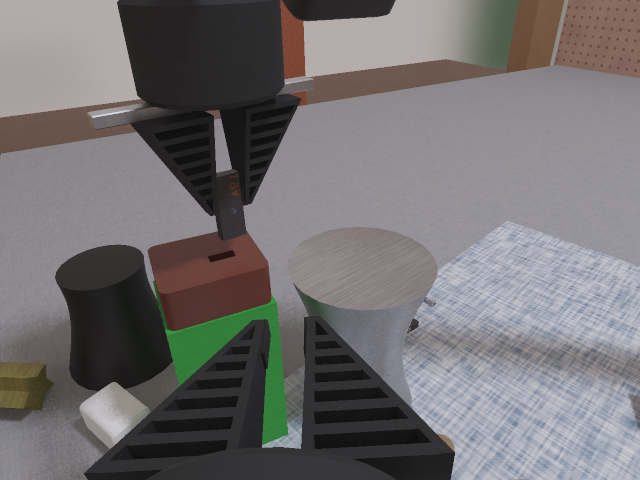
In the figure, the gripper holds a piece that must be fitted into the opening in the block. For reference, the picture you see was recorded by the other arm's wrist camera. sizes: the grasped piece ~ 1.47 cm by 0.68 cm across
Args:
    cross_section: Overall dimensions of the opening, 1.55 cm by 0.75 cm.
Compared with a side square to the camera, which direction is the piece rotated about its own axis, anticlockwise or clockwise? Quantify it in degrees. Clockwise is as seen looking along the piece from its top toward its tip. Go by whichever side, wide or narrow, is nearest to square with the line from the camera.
anticlockwise, 23°

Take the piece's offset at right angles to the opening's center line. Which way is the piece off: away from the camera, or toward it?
toward

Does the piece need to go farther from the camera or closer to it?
Farther from the camera, by 3.2 mm.

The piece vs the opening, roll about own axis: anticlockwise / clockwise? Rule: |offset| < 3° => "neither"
anticlockwise

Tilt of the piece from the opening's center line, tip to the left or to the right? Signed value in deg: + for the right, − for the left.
0

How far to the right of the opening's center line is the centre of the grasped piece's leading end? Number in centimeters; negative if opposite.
0.80

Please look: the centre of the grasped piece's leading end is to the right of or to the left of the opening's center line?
right

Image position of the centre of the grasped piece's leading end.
[232, 235]

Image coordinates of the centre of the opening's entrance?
[221, 256]

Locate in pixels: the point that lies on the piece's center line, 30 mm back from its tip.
[225, 187]

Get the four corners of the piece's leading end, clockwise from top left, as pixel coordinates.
[218, 237], [241, 229], [246, 233], [223, 241]

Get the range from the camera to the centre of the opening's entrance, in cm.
28.0 cm

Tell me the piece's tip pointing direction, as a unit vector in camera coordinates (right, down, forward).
[0.03, 0.88, 0.48]

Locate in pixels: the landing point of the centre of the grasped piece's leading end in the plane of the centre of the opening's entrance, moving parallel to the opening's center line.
[235, 257]
